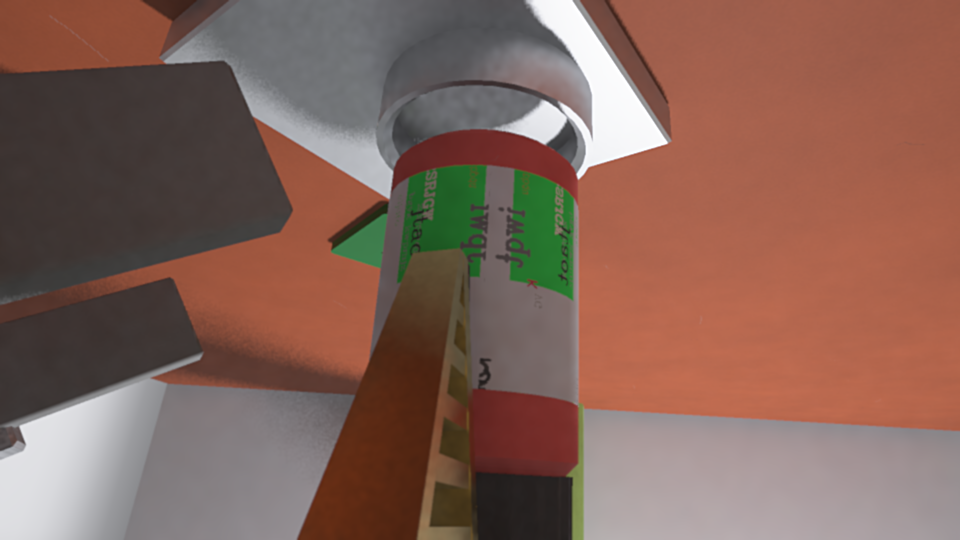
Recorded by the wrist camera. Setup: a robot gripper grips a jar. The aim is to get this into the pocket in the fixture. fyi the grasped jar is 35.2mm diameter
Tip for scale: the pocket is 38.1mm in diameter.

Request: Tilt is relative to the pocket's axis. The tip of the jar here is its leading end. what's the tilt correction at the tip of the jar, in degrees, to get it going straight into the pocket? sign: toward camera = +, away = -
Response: -2°
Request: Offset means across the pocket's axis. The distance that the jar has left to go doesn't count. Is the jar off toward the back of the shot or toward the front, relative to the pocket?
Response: Toward the front
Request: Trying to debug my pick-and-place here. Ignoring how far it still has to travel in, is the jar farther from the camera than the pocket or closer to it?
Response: Closer
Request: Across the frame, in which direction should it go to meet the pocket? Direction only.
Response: left
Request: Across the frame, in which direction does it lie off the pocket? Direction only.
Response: right
